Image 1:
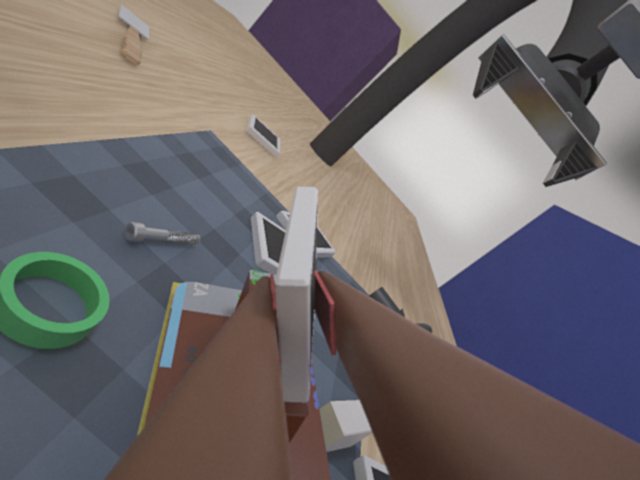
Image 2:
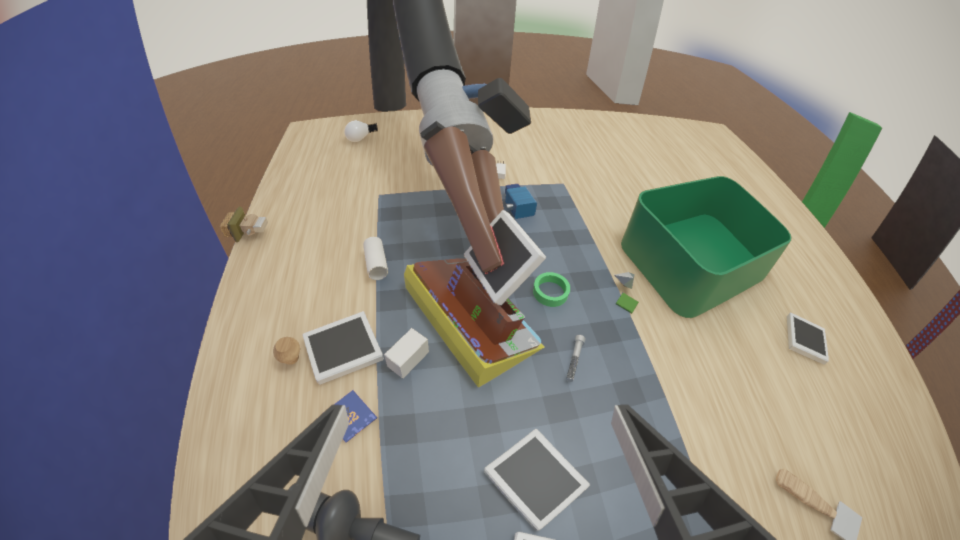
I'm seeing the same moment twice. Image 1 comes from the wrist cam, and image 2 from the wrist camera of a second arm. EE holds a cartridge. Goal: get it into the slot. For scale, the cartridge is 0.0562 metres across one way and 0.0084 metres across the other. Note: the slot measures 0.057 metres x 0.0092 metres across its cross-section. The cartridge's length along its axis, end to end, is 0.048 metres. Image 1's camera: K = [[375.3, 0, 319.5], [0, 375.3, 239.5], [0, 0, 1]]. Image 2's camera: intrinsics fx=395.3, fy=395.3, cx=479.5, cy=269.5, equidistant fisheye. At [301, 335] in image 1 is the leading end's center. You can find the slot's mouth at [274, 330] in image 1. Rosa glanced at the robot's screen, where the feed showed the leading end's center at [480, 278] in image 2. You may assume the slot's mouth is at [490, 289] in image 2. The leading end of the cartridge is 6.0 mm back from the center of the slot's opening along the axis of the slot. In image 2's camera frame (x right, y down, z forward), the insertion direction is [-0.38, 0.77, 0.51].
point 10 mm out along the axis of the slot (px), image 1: [282, 312]
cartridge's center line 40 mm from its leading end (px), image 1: [300, 244]
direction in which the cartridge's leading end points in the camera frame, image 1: [-0.02, 0.85, 0.53]
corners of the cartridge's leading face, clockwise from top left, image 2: [463, 255], [469, 258], [499, 304], [493, 302]
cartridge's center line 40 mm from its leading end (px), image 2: [516, 239]
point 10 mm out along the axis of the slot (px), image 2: [495, 279]
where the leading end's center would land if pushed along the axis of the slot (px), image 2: [477, 285]
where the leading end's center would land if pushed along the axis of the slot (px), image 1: [296, 346]

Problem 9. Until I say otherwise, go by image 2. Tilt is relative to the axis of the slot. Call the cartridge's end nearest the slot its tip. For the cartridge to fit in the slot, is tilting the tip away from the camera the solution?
Yes

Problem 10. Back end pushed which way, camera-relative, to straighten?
Toward the camera.

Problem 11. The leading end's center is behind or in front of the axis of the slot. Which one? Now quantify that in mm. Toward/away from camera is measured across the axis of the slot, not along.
in front, 3.1 mm

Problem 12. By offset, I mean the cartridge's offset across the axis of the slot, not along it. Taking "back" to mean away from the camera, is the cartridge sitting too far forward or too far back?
too far forward

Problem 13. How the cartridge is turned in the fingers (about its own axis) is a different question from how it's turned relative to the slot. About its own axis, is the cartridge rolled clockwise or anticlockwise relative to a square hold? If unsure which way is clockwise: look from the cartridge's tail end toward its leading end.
clockwise

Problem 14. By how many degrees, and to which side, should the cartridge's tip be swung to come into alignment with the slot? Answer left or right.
15 degrees, right

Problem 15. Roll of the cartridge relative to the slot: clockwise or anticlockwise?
clockwise

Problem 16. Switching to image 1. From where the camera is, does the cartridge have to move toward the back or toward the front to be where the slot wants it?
back

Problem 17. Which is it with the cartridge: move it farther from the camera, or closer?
Move it farther from the camera, 2.0 mm.

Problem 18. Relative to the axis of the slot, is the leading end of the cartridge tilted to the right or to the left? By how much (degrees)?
right, 20 deg

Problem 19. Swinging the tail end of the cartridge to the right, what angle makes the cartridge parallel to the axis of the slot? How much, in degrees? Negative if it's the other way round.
20
